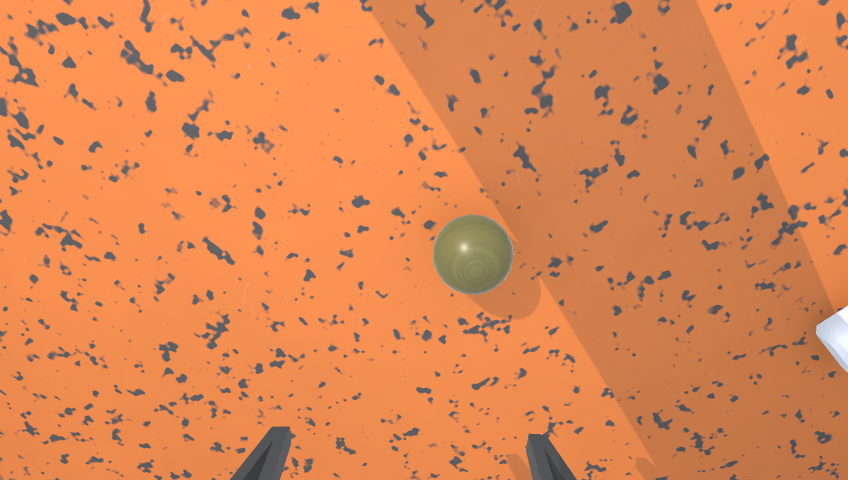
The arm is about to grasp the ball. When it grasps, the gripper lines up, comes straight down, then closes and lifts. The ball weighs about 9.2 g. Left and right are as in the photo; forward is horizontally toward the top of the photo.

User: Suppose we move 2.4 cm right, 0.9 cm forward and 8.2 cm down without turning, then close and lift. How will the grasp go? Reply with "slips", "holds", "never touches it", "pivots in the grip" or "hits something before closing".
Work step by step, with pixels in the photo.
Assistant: Open fingertips: (404, 257) and (550, 262)
Their height above the table: 1.7 cm
Way in: clear.
The fingers overlap it by 1.4 cm from their tips.
Width at the pads: 3.0 cm
Once gripped, the pads press on it about 10° from head-on.
Weight: about 9.2 g
Center of mass: (472, 254), 0.1 cm horizontally from the middle of where it's gripped
The pads can hold that.
Answer: holds
